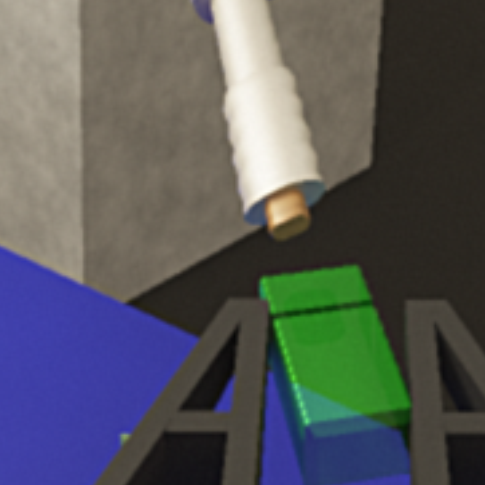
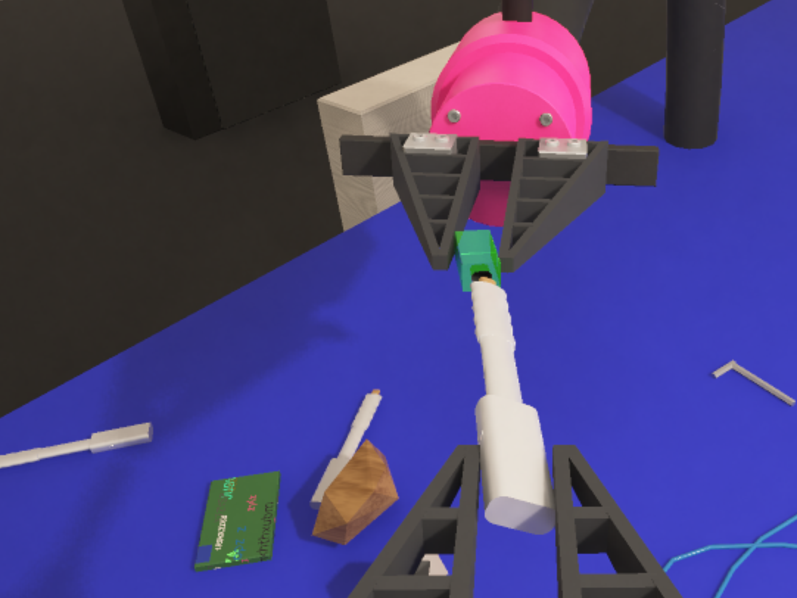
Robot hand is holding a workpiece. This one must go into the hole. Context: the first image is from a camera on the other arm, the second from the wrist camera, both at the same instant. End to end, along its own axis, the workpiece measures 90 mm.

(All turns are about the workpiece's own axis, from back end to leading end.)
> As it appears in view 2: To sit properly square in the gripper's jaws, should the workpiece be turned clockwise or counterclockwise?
Counterclockwise
